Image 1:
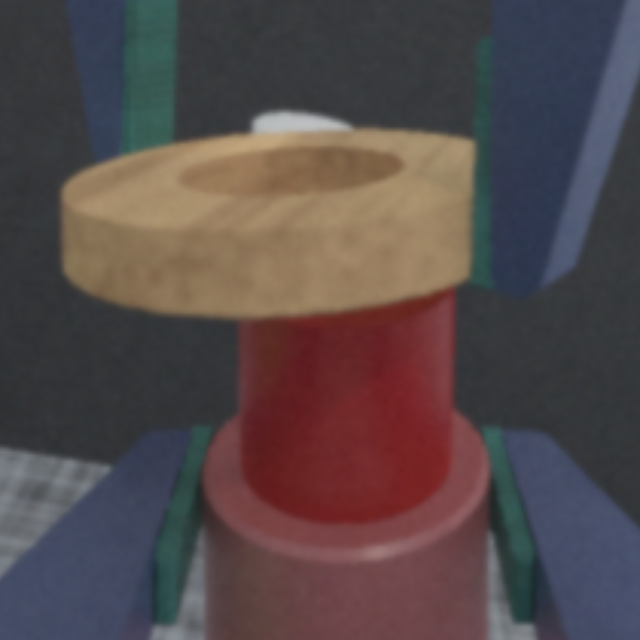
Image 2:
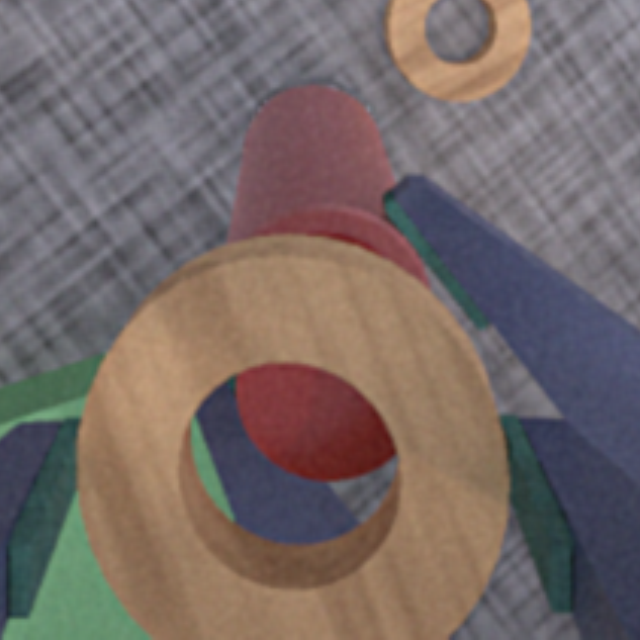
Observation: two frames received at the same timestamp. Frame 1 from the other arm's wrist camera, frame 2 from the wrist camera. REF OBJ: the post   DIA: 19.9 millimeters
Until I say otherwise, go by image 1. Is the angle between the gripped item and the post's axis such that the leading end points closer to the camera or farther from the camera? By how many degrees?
Closer, 6°

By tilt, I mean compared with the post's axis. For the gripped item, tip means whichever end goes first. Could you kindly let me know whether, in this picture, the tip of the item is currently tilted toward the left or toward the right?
The tip is tilted toward the right.

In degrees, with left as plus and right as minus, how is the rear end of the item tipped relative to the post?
+2°

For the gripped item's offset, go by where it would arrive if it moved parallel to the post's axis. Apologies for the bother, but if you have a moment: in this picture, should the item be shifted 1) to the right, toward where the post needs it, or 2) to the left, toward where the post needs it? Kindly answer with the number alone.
1

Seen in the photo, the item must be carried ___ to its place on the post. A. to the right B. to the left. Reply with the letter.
A
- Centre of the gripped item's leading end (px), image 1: (294, 236)
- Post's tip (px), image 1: (346, 276)
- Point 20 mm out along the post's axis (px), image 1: (346, 63)
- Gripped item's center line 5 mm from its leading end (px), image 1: (292, 181)
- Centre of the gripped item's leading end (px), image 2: (294, 438)
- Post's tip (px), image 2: (331, 388)
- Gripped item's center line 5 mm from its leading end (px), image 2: (289, 467)
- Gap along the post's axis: 4 mm
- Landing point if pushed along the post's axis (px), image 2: (294, 415)
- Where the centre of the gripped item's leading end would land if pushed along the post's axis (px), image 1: (294, 276)

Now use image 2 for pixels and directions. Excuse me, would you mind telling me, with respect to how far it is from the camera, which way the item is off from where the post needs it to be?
Too far from the camera
